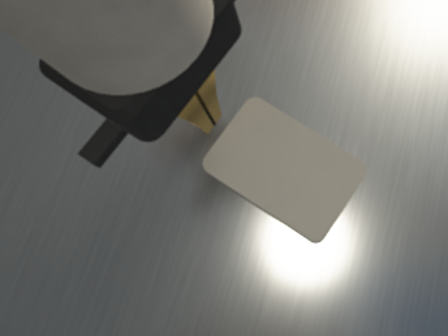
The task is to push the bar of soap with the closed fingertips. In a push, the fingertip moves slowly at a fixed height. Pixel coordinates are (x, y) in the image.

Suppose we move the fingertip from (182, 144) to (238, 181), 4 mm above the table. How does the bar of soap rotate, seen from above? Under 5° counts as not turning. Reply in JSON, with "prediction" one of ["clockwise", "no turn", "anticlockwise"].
{"prediction": "anticlockwise"}
